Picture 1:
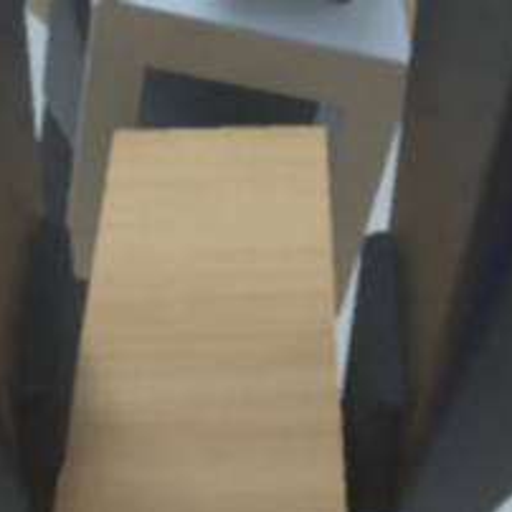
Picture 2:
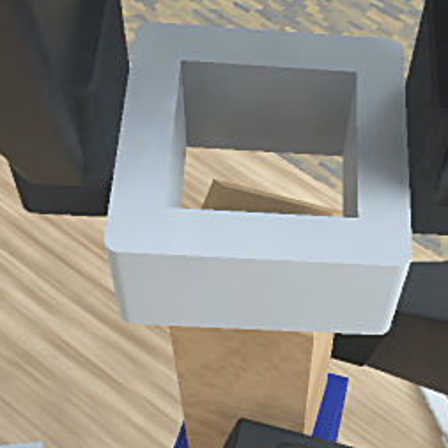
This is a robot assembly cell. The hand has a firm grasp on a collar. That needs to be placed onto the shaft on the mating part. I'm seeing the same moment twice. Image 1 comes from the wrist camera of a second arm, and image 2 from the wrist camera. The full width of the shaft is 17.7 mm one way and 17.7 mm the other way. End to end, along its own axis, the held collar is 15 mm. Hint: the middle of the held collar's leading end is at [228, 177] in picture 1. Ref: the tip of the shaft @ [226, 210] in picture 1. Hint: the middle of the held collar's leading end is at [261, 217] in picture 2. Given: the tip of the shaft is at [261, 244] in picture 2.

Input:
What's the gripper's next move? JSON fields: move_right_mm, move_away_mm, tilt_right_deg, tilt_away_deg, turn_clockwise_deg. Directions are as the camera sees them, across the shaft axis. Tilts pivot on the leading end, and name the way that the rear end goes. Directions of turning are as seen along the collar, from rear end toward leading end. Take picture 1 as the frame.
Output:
{"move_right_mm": 0.0, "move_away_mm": 0.0, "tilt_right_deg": 1, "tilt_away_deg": 2, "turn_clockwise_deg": 14}
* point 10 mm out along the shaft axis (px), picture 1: [229, 154]
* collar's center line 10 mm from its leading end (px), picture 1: [228, 121]
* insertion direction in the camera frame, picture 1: [0.02, 0.73, -0.68]
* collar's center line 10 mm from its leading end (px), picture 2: [264, 164]
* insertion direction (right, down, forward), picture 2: [-0.08, 0.54, 0.84]
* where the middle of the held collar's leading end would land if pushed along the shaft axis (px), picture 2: [261, 244]
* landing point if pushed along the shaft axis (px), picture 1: [227, 210]
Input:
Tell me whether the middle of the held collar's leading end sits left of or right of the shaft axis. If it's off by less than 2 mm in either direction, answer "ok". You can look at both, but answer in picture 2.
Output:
ok
